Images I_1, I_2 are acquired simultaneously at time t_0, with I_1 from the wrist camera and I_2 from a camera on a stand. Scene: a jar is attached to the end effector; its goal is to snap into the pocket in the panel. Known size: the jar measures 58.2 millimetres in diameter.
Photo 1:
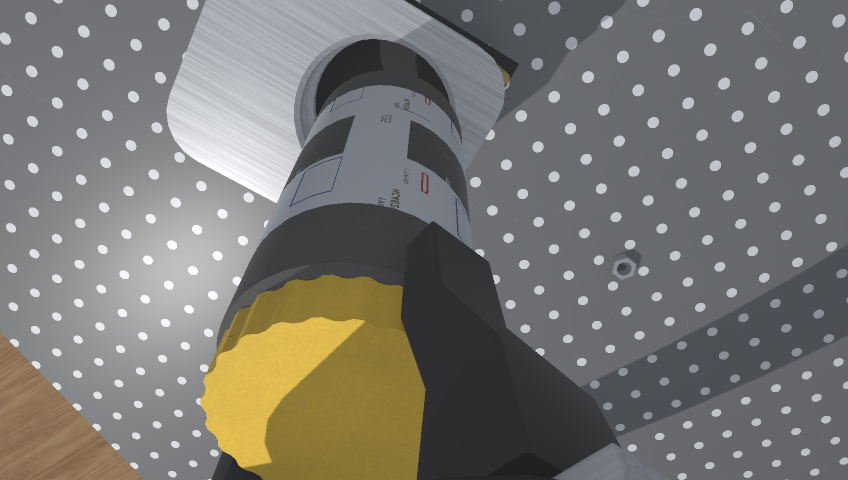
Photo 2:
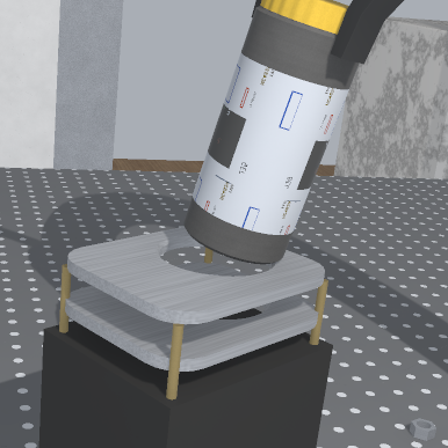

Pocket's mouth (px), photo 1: [374, 120]
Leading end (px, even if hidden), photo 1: [388, 141]
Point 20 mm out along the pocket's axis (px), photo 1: [368, 129]
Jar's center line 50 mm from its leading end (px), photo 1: [378, 205]
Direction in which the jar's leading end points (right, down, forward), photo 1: [0.02, -0.56, 0.83]
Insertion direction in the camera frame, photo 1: [0.04, -0.36, 0.93]
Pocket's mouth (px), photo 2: [215, 254]
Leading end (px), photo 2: [232, 241]
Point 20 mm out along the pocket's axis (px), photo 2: [219, 219]
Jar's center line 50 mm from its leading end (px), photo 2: [263, 157]
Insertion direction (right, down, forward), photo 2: [-0.08, 0.94, 0.33]
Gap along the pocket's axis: 7.2 mm
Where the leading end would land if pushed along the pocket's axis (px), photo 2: [231, 253]
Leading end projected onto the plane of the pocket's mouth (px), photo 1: [390, 138]
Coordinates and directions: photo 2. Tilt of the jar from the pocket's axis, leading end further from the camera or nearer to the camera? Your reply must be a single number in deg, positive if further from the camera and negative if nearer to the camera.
1
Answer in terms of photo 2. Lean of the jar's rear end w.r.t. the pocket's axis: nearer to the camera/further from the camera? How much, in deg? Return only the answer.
Nearer, 1°
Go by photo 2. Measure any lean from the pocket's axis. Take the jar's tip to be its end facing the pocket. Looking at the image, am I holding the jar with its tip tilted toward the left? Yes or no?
Yes
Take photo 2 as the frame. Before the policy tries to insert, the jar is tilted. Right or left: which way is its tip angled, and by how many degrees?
Left, 13 degrees
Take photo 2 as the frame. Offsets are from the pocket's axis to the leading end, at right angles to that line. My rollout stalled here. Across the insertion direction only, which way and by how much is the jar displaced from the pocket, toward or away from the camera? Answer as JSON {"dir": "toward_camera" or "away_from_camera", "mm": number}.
{"dir": "away_from_camera", "mm": 4.6}
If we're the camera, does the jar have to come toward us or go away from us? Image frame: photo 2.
toward us
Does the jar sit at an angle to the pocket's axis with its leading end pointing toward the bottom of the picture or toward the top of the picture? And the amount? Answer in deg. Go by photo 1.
Up, 13°
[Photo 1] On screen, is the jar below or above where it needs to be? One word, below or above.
below
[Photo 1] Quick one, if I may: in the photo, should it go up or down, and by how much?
Up, 7.2 mm
